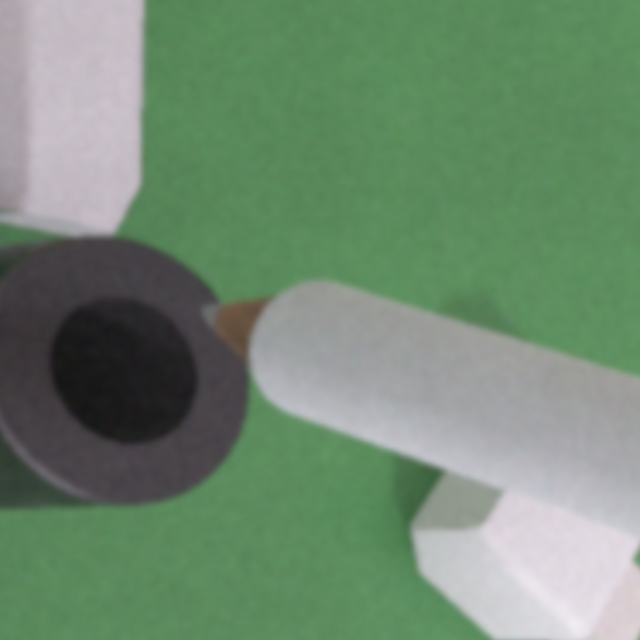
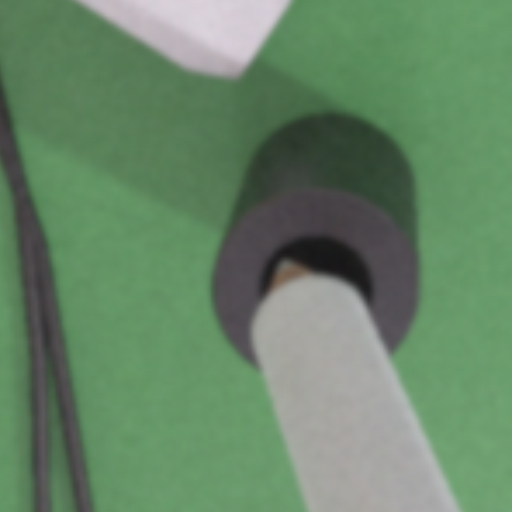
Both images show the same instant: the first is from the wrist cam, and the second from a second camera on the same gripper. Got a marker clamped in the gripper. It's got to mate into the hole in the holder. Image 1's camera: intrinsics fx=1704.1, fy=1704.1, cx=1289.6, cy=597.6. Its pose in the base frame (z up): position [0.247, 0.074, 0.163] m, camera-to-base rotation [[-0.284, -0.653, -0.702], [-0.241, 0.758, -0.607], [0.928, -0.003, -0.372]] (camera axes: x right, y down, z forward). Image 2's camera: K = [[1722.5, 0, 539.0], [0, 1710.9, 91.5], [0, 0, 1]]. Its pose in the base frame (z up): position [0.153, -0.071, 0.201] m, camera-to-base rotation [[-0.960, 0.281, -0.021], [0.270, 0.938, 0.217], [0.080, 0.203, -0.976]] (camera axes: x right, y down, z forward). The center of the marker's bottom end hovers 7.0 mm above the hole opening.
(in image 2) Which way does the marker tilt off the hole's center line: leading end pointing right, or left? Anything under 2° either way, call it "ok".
left
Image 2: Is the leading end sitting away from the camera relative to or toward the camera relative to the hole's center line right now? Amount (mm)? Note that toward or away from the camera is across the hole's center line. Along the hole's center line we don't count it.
5 mm toward
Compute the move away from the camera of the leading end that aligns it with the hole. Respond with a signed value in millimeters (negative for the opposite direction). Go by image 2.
5
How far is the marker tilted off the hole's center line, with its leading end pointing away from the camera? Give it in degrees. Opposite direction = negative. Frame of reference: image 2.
-7
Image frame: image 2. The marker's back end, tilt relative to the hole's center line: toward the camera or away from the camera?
away
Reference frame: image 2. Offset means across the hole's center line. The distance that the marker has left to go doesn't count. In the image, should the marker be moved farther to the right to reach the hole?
Yes
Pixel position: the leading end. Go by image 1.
[207, 312]
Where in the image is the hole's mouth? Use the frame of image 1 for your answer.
[126, 371]
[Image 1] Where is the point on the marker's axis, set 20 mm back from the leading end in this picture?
[355, 362]
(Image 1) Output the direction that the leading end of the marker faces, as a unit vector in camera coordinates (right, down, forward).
[-0.89, -0.28, 0.37]
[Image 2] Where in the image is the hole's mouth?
[316, 289]
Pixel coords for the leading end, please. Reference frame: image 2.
[285, 265]
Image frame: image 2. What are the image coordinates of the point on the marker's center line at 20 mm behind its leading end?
[319, 351]
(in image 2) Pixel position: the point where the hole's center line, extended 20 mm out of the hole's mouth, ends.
[307, 347]
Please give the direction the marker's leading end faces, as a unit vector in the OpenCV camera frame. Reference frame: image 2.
[-0.30, -0.36, 0.88]
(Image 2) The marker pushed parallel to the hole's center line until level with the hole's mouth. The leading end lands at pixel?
[289, 247]
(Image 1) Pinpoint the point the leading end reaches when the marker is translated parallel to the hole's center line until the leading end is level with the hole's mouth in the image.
[155, 317]
